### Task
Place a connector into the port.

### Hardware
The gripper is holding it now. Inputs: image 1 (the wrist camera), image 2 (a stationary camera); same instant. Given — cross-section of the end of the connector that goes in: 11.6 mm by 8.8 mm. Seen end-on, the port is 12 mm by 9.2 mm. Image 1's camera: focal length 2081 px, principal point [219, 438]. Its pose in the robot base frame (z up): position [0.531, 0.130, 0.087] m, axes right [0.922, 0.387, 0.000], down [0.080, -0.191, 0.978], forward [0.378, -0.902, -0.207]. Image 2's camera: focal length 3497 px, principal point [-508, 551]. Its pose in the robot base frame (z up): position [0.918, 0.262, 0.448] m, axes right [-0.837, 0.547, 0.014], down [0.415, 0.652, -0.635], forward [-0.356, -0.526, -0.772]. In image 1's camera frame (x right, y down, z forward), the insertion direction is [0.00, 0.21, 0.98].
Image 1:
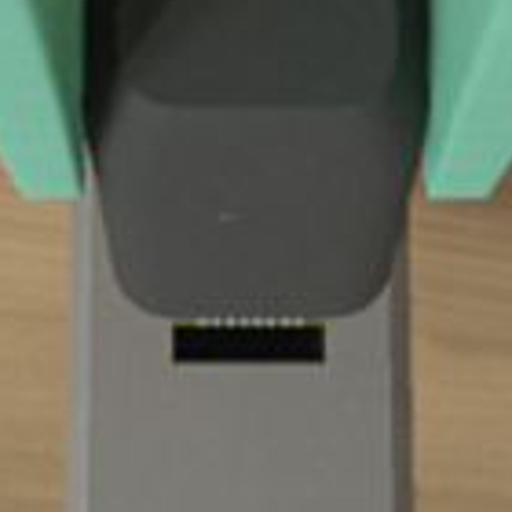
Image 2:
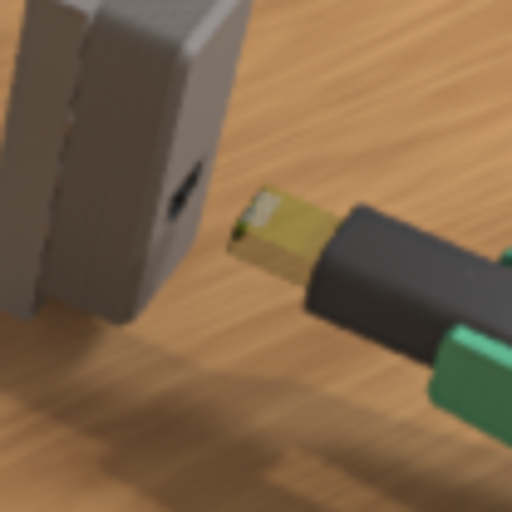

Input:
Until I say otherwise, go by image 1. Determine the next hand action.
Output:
It's lined up and straight, so guide it straight in.

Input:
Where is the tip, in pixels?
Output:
[250, 283]

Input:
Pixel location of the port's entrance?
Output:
[248, 320]

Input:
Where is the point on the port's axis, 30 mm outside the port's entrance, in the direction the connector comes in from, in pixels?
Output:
[254, 199]

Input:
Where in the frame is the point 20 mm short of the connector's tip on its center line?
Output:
[252, 195]

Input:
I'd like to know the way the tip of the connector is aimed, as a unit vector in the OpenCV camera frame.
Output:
[0.01, 0.21, 0.98]

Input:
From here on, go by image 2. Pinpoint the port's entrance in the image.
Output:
[183, 191]

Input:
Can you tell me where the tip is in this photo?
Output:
[245, 218]

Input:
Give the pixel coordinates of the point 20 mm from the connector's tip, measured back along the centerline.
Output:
[358, 268]

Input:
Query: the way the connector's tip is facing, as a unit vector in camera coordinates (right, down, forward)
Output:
[-0.83, -0.44, 0.34]

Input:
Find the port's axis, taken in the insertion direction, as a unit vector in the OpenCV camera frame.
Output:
[-0.83, -0.44, 0.35]

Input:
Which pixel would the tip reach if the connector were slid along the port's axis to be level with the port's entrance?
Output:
[184, 190]

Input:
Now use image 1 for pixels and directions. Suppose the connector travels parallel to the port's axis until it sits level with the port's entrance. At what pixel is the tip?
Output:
[248, 322]

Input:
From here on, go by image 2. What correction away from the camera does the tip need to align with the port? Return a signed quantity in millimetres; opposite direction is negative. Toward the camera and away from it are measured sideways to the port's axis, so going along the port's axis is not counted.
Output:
+0.1

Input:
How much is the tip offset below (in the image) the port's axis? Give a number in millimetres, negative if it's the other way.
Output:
-0.1
